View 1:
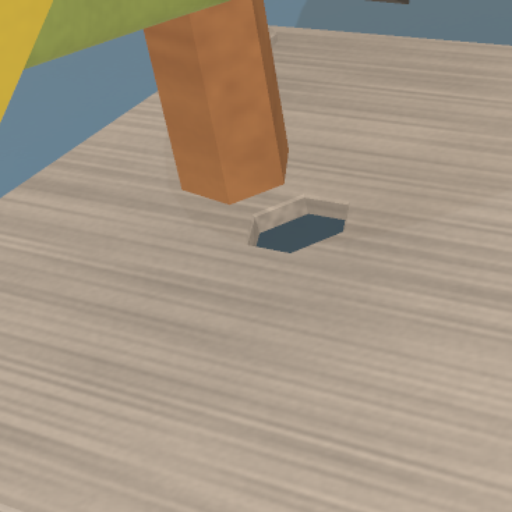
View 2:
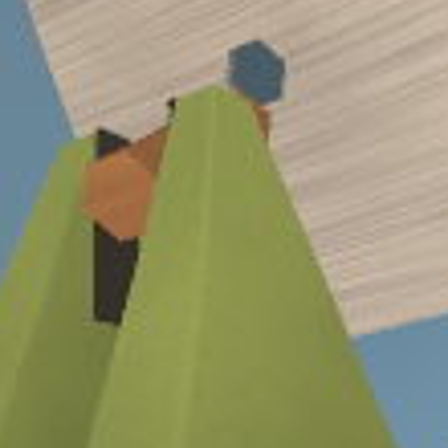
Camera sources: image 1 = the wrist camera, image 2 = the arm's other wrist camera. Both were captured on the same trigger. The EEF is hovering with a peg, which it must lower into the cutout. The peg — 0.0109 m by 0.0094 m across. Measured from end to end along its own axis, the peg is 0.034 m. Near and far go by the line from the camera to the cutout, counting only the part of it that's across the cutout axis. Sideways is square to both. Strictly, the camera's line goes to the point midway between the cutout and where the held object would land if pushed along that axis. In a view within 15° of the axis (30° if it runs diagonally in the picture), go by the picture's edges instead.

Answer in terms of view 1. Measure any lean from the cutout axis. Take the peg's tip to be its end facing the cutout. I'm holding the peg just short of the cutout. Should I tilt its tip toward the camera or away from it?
Toward the camera.
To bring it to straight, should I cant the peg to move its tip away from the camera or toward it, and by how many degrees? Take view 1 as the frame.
Tip toward the camera, 9°
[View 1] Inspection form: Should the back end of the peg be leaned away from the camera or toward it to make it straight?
The back end should be leaned 9° away from the camera.
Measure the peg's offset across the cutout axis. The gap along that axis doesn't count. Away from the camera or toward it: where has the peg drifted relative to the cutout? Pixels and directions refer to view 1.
Toward it
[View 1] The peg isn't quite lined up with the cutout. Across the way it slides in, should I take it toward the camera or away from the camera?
away
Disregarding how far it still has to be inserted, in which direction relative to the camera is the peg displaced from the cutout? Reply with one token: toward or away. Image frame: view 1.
toward
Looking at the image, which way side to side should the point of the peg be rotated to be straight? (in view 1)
Right
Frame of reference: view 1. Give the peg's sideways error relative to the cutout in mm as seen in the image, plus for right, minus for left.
-4 mm
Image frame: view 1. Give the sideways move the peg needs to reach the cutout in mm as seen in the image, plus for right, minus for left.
+4 mm
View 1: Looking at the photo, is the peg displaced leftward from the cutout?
Yes
